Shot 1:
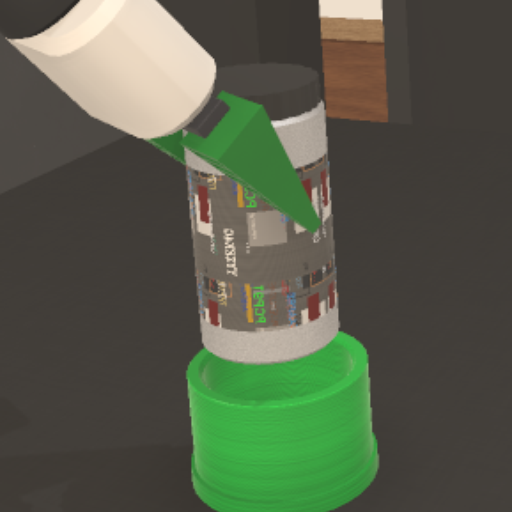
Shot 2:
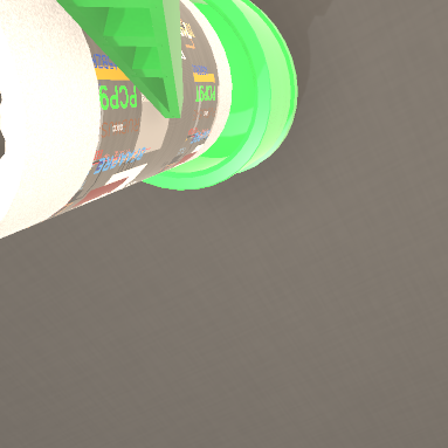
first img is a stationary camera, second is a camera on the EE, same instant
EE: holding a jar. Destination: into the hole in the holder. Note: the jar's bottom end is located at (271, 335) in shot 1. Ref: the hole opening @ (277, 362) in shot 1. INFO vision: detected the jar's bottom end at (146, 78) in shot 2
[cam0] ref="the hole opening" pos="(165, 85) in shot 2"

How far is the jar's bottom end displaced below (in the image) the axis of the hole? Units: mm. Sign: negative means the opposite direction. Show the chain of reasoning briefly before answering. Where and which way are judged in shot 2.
Leading end at (146, 78), hole at (165, 85)
Gap along the axis ≈ 14.5 mm
Pushed straight in, it lands at (164, 78)
Its miss has a component of 6.7 px toward the top of the picture
Scale that way ≈ 2.82 px/mm
Offset = 6.7 / 2.82 = 2.4 mm
So: -2.4

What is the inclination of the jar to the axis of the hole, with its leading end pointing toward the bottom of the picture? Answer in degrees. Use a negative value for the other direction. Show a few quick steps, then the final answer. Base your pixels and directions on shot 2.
Leading end at (146, 78)
50 mm back along its center line: (57, 75)
If it were straight, that would be at (56, 75)
The difference has a component of 0.0 px toward the bottom of the picture
At about 4.37 px/mm, that's 0.0 / 4.37 = 0.0 mm
Its back end leans asin(0.0 / 50) = 0° that way
So: 0

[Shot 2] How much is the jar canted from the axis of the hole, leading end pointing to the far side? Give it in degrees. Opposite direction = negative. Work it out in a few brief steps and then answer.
If it were straight, the jar would be seen about 25° from end-on
It's seen about 25° from end-on
Its back end leans 25 - 25 = 0°
So: 0
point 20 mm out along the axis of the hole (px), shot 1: (274, 322)
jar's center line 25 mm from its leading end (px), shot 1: (267, 284)
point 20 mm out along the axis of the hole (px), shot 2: (141, 85)
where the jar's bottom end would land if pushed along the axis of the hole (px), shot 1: (273, 364)

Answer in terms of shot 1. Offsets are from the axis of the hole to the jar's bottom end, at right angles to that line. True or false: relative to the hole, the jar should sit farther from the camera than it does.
True
